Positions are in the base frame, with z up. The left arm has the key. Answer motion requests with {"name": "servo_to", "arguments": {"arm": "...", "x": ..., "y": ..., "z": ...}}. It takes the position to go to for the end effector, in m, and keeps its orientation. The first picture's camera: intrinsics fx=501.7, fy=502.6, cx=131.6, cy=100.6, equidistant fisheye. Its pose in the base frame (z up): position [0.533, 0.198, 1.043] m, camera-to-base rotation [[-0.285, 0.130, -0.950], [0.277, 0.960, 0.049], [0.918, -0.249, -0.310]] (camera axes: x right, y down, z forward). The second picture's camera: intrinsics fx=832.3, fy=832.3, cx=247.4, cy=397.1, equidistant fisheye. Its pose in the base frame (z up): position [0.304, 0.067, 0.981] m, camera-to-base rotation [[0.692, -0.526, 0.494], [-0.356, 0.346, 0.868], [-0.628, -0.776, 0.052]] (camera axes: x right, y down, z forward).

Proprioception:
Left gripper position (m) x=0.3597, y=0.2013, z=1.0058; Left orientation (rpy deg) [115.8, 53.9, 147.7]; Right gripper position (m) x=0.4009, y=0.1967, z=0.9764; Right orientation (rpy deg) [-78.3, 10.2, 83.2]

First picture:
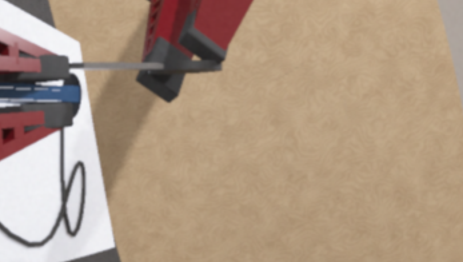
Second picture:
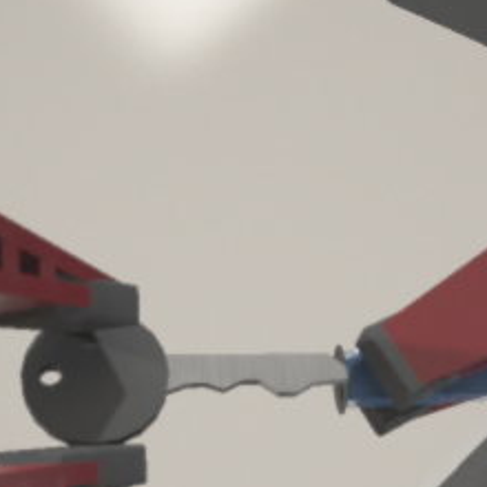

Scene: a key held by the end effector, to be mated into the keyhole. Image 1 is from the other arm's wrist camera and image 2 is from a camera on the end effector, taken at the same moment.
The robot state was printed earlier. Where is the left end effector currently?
x=0.3597, y=0.2013, z=1.0058
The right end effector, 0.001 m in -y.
{"name": "servo_to", "arguments": {"arm": "right", "x": 0.4009, "y": 0.1957, "z": 0.9764}}
